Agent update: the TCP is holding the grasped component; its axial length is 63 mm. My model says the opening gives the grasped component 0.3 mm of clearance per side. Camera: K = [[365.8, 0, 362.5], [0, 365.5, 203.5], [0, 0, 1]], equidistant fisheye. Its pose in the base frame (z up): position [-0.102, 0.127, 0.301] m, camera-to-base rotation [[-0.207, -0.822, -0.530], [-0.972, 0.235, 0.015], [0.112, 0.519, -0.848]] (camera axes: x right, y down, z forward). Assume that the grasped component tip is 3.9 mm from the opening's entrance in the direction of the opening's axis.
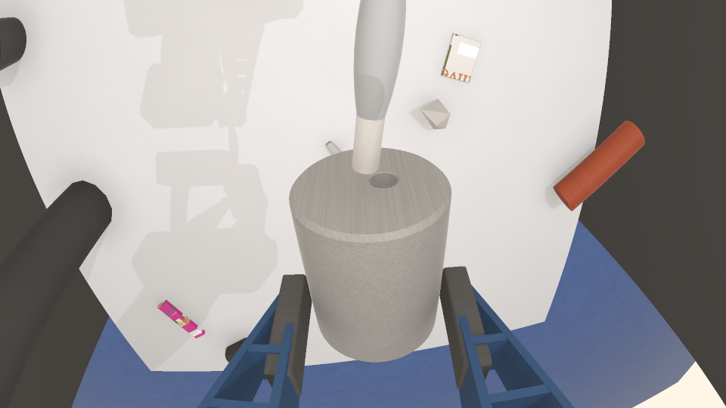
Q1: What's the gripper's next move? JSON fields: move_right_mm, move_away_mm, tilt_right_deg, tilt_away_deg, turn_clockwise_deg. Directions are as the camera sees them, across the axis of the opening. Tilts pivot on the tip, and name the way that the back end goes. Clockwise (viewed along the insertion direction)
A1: {"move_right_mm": 3.1, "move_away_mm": 2.1, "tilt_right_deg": -9, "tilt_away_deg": 0, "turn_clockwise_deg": 0}
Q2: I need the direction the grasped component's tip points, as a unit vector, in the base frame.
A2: [-0.95, 0.29, -0.09]
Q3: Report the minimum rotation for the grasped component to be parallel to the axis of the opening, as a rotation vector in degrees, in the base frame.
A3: [-1, 1, 8]
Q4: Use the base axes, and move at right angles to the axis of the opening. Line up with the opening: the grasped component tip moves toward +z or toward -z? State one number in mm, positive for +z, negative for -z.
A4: -1.7
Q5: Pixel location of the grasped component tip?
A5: (365, 167)
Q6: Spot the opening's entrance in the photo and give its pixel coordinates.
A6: (383, 179)
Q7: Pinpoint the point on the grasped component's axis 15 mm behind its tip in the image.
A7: (374, 81)
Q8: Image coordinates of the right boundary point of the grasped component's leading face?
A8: (378, 168)
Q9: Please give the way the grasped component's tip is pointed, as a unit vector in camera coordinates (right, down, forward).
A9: [-0.09, 0.80, 0.59]
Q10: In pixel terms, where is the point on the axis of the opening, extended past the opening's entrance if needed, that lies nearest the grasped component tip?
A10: (383, 160)
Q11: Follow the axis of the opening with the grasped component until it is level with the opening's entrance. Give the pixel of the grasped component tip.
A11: (366, 186)
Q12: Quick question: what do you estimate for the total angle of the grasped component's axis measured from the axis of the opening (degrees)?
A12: 9
